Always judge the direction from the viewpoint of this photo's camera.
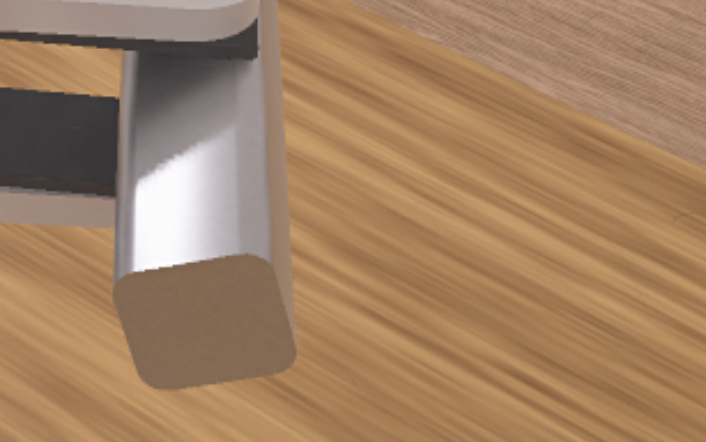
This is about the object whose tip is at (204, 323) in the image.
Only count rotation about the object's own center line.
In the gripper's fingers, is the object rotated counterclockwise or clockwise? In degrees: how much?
20 degrees counterclockwise
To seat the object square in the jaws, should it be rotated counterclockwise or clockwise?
Clockwise
